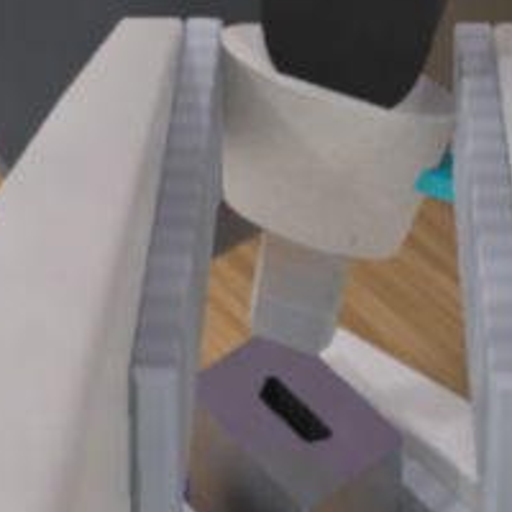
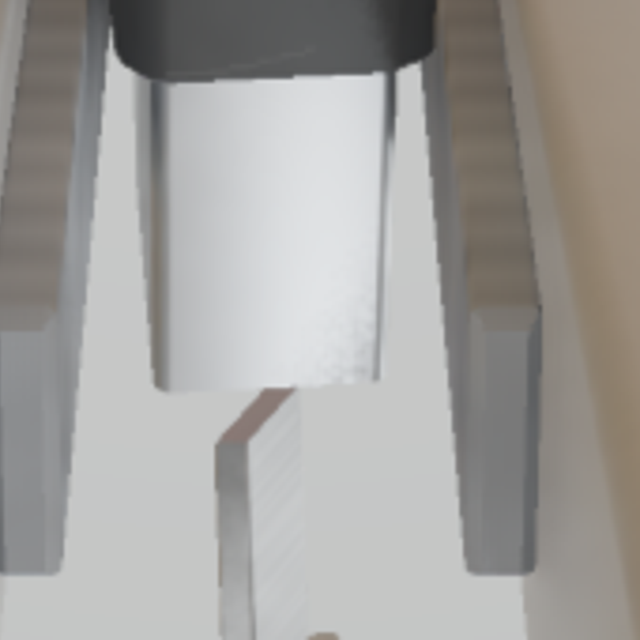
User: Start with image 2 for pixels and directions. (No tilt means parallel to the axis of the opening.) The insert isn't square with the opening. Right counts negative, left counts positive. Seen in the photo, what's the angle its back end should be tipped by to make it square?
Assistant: 3°

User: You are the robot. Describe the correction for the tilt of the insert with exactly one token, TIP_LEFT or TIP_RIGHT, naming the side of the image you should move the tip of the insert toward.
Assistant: TIP_RIGHT

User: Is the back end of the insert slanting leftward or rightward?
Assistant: It slants rightward.

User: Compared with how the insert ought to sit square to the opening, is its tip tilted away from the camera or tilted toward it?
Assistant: Away from the camera
